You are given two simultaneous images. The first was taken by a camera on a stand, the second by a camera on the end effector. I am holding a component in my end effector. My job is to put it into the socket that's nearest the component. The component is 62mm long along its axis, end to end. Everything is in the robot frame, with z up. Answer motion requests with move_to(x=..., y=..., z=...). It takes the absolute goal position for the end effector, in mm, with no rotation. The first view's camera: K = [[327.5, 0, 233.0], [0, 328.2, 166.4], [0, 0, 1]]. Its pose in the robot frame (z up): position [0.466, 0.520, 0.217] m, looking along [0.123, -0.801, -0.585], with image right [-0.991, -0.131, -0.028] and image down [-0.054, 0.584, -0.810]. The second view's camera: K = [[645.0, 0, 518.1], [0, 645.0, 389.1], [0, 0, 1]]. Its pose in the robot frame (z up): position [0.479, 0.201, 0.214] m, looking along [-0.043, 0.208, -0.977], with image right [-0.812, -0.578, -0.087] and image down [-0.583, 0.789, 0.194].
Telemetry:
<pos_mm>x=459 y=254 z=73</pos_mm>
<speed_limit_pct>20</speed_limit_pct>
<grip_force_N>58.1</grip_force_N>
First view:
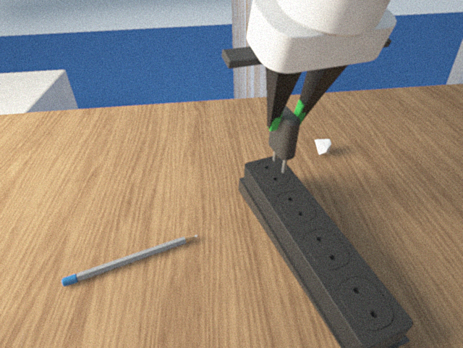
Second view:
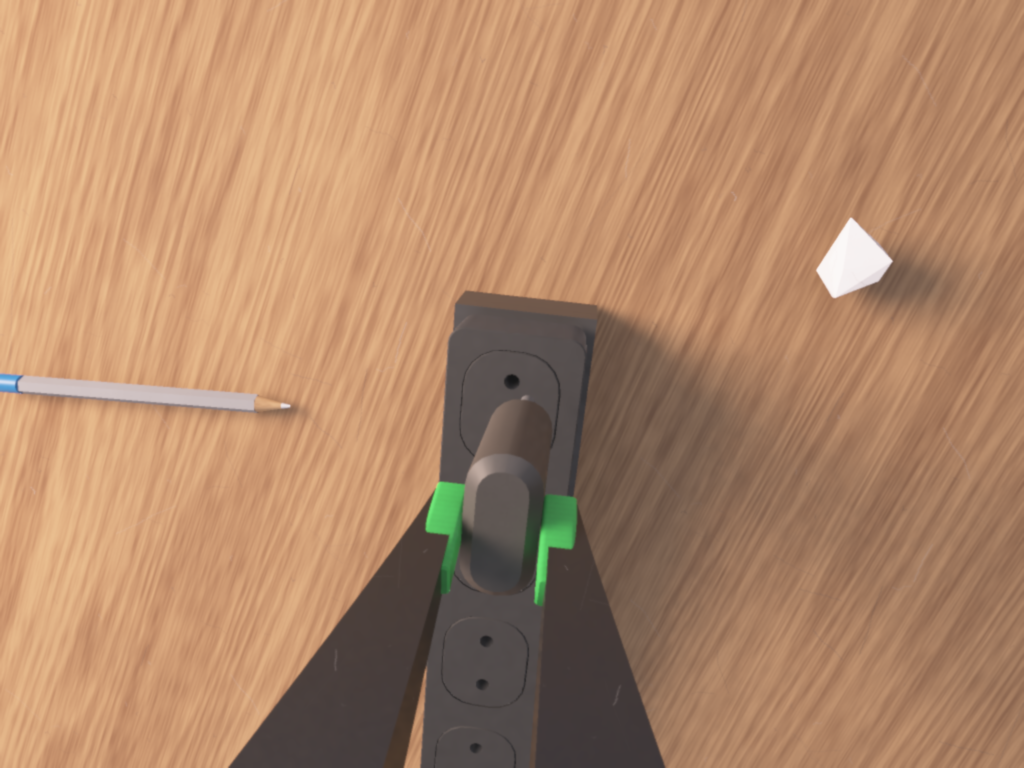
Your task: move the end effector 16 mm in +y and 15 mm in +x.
move_to(x=474, y=270, z=73)

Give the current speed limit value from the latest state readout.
20%
